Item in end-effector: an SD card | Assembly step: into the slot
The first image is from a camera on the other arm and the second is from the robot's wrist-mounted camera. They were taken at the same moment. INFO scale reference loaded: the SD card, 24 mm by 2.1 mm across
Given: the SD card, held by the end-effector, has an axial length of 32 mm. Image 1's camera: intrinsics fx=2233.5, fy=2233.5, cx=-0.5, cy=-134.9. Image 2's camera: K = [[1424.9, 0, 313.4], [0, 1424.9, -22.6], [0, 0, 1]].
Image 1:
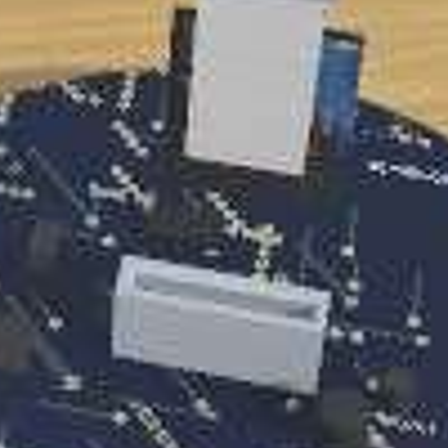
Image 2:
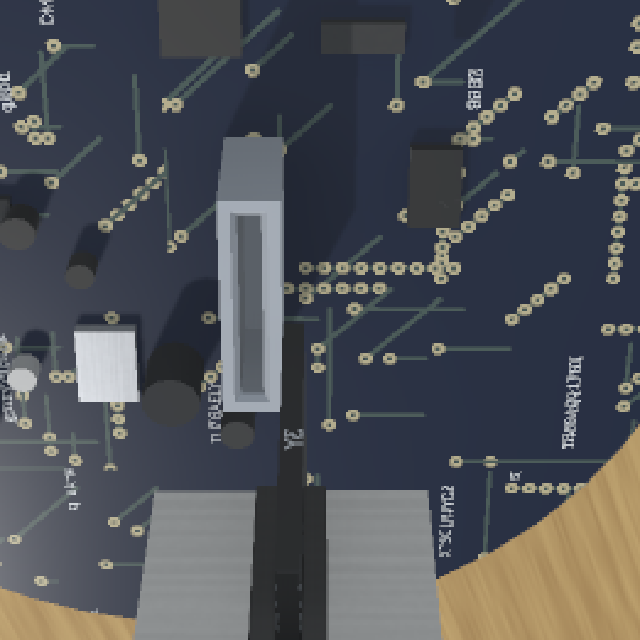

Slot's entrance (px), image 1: (222, 293)
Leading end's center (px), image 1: (249, 193)
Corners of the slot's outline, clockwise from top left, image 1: (136, 269), (313, 301), (310, 317), (132, 284)
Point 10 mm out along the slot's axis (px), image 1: (227, 246)
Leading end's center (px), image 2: (295, 417)
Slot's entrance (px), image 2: (250, 310)
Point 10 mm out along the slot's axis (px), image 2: (246, 368)
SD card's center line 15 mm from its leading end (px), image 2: (293, 526)
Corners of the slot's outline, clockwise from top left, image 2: (236, 217), (261, 217), (264, 397), (240, 397)
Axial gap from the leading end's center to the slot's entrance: 15.4 mm
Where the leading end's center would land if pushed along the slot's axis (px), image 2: (297, 324)
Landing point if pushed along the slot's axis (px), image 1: (241, 265)
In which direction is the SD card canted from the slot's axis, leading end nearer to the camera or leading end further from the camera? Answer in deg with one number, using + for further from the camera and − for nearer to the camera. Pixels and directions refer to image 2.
0
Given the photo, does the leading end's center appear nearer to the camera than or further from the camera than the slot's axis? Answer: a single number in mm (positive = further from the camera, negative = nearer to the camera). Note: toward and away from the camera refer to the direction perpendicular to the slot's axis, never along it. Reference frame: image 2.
1.6
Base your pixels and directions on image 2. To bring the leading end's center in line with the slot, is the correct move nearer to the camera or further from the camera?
Nearer
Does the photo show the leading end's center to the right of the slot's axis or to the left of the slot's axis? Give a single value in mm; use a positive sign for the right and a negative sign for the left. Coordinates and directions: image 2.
5.3
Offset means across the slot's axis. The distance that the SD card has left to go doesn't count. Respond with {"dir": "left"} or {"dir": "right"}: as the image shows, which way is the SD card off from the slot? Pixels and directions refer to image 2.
{"dir": "right"}
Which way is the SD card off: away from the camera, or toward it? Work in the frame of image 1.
away
